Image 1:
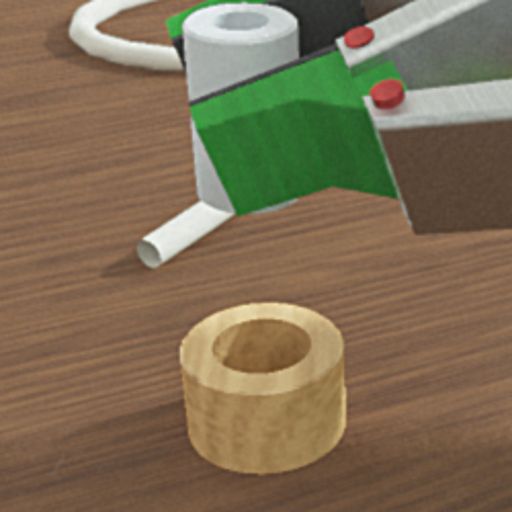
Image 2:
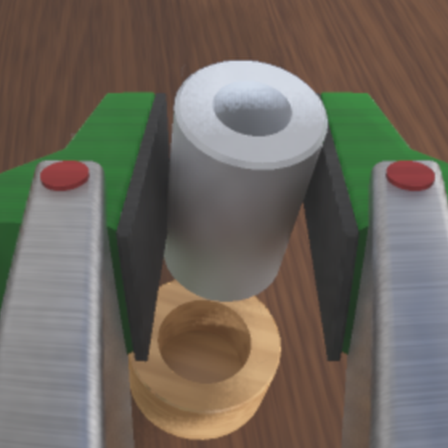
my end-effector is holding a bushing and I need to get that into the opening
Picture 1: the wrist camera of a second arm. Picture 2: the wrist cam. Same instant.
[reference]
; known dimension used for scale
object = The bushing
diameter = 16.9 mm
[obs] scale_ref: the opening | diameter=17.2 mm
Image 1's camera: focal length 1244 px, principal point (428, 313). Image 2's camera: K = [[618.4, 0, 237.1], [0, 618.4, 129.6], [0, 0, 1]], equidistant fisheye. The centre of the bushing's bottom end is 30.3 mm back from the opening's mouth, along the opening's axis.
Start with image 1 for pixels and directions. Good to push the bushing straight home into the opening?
Yes. It's lined up and straight, so push it straight in.
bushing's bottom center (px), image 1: (251, 189)
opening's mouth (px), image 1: (261, 345)
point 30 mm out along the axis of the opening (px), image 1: (250, 190)
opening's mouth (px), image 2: (204, 340)
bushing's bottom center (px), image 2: (222, 249)
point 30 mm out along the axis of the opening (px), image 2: (223, 250)
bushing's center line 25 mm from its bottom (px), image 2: (248, 126)
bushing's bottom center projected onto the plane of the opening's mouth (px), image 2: (204, 340)
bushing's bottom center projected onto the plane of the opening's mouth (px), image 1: (262, 345)
